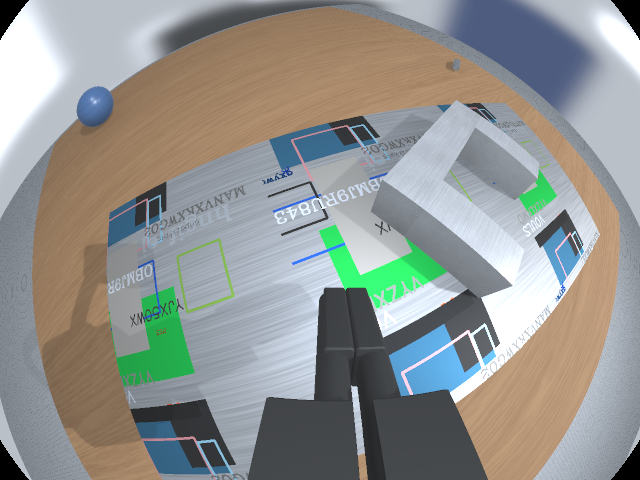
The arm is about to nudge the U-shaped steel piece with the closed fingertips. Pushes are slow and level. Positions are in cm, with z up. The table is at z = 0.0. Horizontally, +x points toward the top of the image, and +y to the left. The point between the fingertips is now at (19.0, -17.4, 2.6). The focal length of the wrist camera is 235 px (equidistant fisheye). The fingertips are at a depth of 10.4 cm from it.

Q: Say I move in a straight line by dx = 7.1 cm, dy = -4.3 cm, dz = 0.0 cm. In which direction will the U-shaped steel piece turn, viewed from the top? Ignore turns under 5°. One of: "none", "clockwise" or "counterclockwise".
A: clockwise

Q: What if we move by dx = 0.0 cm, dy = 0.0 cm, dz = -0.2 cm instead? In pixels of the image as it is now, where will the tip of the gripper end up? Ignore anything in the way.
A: (343, 306)

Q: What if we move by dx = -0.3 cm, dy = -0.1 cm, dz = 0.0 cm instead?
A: (347, 312)
